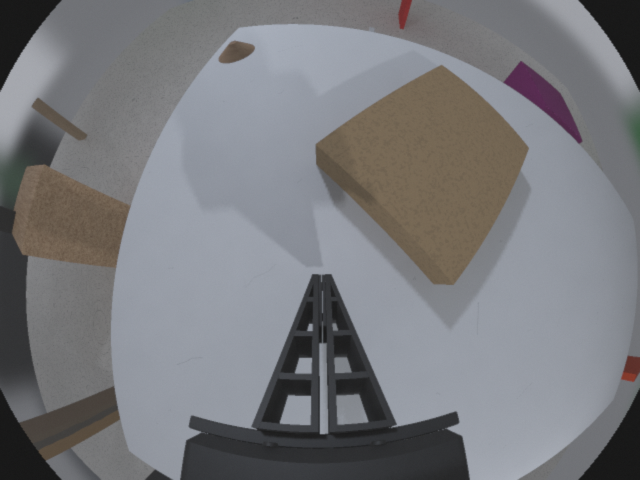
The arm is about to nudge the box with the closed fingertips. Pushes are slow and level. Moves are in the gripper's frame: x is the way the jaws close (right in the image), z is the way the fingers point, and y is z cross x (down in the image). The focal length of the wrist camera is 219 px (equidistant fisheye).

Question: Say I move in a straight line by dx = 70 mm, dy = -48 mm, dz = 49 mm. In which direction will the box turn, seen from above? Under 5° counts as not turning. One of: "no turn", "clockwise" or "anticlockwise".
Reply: no turn

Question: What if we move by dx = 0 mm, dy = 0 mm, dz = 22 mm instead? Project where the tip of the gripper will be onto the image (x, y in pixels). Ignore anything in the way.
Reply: [321, 259]
